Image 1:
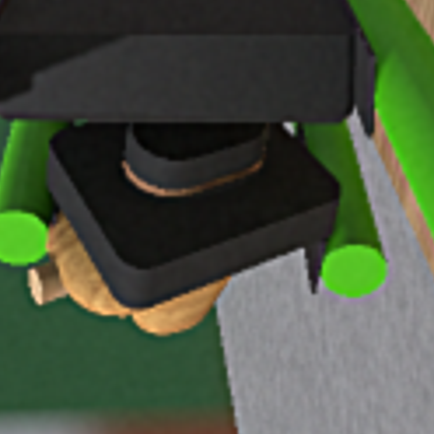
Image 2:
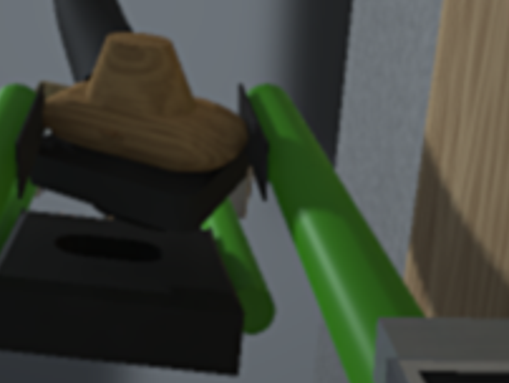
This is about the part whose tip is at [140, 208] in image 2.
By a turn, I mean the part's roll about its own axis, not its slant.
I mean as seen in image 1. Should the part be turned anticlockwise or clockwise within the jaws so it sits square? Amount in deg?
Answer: 30° clockwise
